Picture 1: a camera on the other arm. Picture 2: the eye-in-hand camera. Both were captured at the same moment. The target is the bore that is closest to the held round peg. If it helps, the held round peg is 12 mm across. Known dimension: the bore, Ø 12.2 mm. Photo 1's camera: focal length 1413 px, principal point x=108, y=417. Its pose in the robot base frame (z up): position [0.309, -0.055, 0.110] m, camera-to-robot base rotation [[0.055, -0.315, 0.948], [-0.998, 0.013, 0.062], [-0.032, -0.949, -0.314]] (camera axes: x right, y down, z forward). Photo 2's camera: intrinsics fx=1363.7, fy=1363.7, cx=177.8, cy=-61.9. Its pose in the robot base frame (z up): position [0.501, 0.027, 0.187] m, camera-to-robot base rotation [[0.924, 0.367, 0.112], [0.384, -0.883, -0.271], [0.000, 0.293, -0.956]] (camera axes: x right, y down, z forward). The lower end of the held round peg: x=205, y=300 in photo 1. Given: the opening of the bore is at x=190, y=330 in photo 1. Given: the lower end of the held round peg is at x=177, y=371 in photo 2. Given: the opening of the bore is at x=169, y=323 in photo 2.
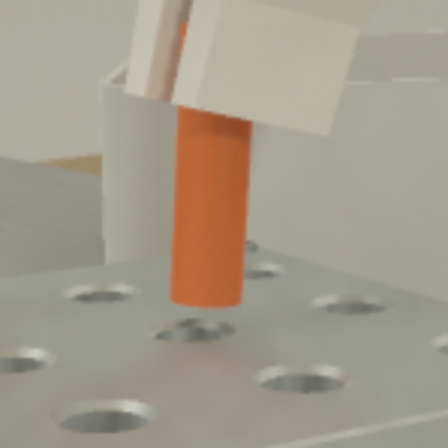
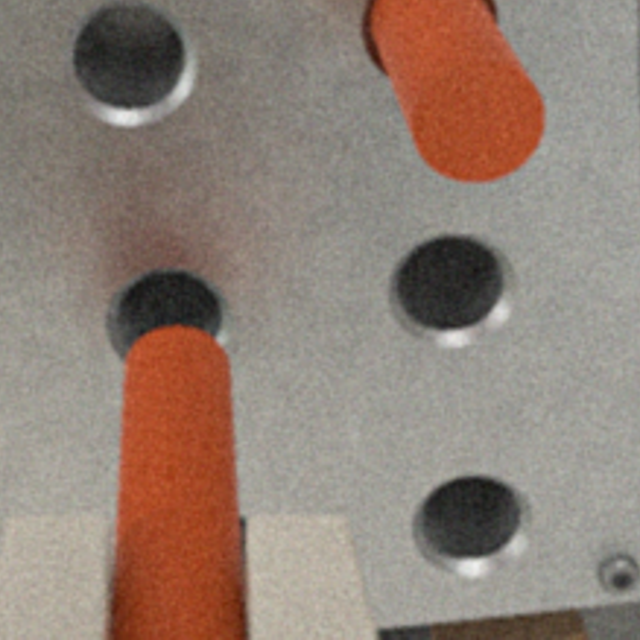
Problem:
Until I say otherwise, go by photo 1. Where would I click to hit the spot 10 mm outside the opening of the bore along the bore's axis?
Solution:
x=190, y=270

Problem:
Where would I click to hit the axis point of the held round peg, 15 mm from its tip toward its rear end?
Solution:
x=210, y=209

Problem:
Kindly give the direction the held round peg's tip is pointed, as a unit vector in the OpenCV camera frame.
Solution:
[-0.03, 0.96, 0.29]

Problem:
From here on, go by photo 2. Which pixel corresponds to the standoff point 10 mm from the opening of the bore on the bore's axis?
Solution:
x=168, y=376

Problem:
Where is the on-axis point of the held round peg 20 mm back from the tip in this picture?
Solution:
x=177, y=503

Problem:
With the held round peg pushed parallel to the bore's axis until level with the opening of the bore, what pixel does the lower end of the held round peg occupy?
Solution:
x=177, y=347

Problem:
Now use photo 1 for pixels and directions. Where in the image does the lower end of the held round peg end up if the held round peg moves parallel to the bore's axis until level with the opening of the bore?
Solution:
x=206, y=326

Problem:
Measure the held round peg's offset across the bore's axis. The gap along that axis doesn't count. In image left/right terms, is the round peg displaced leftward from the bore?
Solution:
No

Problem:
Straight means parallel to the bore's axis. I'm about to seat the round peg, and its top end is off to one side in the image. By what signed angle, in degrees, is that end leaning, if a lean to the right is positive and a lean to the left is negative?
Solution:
3°

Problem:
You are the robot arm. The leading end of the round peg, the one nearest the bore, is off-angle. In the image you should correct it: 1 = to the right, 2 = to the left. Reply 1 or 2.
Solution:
1

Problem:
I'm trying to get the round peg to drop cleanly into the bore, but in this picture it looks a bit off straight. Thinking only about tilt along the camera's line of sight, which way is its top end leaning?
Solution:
Away from the camera

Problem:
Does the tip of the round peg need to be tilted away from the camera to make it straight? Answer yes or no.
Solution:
yes

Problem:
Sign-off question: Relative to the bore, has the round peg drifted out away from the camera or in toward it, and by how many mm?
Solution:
Out away from the camera, 2 mm

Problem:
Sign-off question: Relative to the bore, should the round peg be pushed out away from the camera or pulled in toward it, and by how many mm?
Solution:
In toward the camera, 2 mm

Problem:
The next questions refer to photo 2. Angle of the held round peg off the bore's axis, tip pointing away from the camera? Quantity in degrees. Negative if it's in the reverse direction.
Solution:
-4

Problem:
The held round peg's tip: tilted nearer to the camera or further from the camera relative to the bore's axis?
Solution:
nearer
